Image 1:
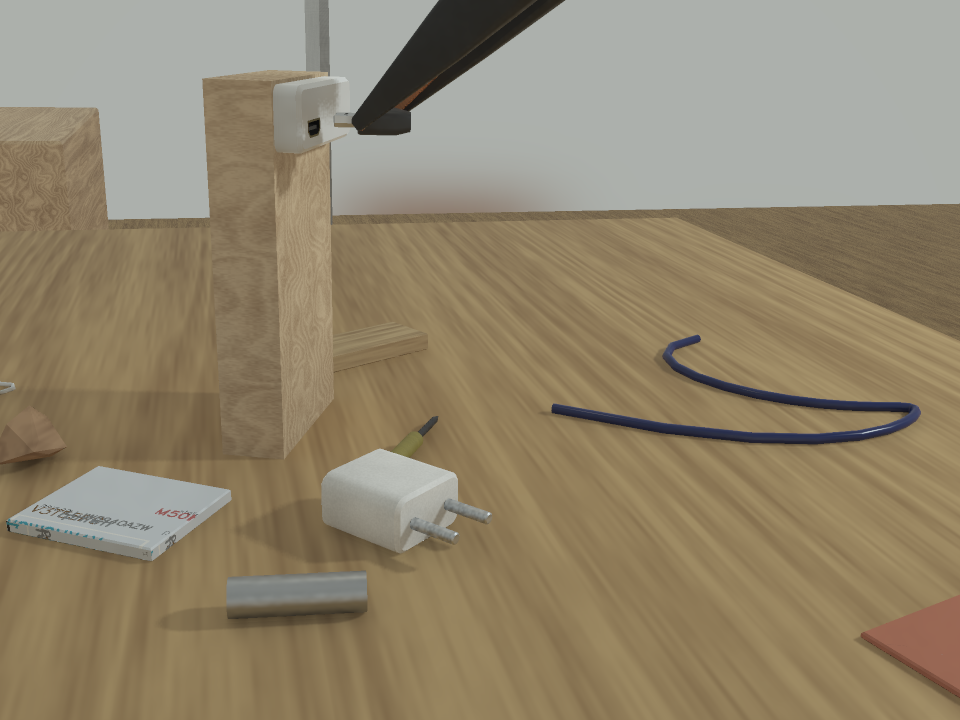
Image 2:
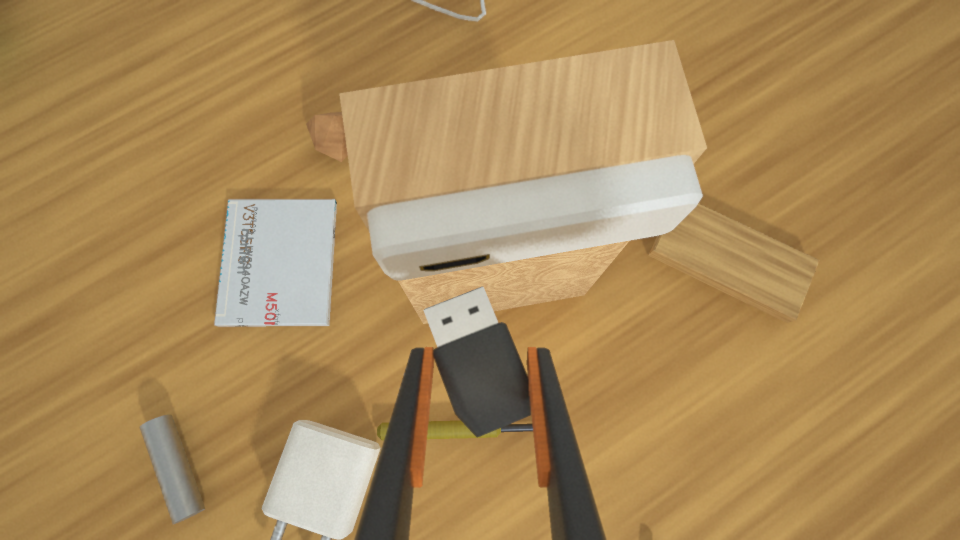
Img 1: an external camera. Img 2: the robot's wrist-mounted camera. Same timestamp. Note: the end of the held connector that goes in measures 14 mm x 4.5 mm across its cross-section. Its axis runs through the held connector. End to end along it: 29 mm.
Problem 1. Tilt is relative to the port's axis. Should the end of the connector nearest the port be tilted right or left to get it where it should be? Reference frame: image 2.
right
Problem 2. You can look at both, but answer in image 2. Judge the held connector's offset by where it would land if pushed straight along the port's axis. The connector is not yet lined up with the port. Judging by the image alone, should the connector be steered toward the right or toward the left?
Toward the right
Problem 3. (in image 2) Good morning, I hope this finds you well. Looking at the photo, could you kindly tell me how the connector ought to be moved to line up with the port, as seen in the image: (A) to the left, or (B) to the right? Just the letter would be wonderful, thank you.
B
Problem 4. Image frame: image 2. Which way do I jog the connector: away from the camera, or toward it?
away
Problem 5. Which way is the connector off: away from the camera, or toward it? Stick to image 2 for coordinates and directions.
toward
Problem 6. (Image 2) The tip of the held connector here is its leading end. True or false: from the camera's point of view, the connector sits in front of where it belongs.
True
